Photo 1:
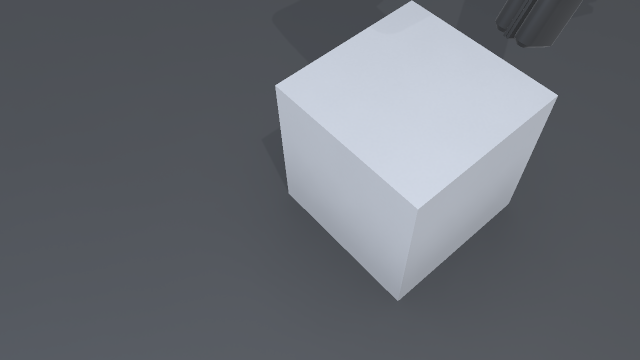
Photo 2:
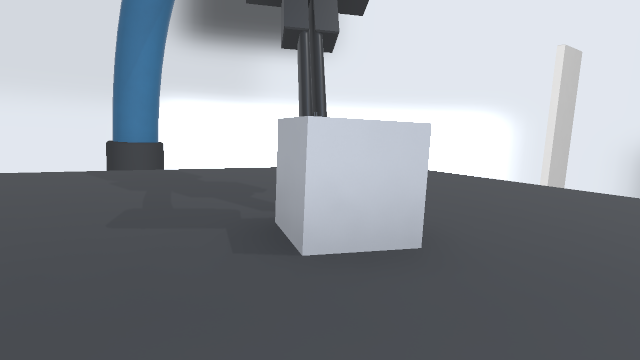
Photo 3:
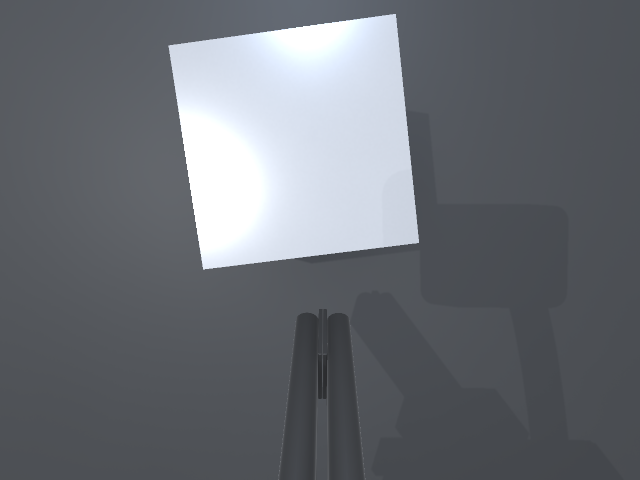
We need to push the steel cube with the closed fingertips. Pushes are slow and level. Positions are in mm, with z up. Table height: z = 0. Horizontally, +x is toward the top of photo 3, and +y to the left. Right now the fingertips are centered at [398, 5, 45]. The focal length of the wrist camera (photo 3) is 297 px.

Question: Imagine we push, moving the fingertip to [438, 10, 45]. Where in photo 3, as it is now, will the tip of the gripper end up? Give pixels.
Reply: [304, 202]

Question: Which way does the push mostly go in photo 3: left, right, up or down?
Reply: up

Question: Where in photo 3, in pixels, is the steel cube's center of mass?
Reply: [303, 165]

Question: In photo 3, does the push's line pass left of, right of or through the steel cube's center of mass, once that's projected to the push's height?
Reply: Through it

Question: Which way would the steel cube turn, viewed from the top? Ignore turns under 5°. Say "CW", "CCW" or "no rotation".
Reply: no rotation
